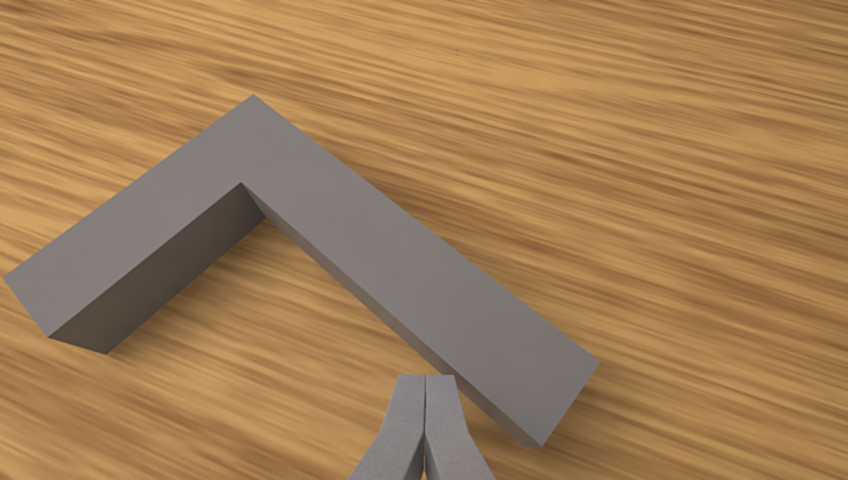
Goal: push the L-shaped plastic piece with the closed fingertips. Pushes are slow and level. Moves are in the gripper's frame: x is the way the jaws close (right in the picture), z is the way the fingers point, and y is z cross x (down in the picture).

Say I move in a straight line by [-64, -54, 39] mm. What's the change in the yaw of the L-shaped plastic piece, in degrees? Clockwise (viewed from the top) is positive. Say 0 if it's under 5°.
0

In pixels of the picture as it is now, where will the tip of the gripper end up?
[240, 181]

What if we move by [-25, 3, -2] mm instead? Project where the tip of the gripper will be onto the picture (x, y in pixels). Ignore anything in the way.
[334, 402]

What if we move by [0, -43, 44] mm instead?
[429, 214]

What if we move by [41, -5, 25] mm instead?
[556, 338]

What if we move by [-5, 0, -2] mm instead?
[407, 395]

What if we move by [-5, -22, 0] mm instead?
[409, 312]
